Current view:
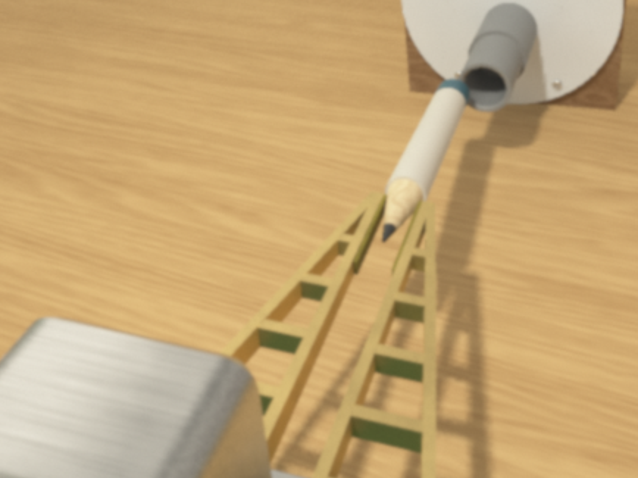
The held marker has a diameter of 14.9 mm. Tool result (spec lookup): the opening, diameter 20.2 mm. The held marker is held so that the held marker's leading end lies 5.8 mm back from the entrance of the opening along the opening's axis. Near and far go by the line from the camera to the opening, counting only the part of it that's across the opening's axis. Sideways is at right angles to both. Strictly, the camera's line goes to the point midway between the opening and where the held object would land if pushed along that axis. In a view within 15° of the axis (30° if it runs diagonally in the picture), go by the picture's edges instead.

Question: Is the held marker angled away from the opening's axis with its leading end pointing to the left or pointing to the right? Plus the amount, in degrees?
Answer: 1 degree left

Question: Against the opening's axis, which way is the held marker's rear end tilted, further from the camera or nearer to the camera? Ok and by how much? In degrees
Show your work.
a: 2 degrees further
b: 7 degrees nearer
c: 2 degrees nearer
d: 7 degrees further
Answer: Leading end at (454, 92)
50 mm back along its center line: (430, 142)
If it were straight, that would be at (423, 153)
The difference has a component of 12.3 px nearer to the camera
At about 1.99 px/mm, that's 12.3 / 1.99 = 6.2 mm
Its rear end leans asin(6.2 / 50) = 7° that way, so its leading end points further from the camera
Answer: b

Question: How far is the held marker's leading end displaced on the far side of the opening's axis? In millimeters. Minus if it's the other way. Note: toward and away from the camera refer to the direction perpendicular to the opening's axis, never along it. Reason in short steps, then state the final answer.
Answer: Leading end at (454, 92), opening at (484, 88)
Gap along the axis ≈ 5.8 mm
Pushed straight in, it lands at (457, 86)
Its miss has a component of 10.1 px further from the camera
Scale that way ≈ 1.85 px/mm
Offset = 10.1 / 1.85 = 5.5 mm
Answer: 5.5

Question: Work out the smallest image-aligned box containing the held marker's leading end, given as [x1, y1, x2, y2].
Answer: [440, 79, 467, 105]

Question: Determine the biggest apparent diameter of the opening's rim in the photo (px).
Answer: 44

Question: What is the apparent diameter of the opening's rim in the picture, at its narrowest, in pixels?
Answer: 38

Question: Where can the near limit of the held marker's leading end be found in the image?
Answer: (459, 81)

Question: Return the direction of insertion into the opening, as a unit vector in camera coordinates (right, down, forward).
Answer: [0.26, -0.52, 0.81]

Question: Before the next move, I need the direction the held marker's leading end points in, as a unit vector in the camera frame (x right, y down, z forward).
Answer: [0.21, -0.43, 0.88]

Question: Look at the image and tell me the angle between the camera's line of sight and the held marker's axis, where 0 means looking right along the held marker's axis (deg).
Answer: 26
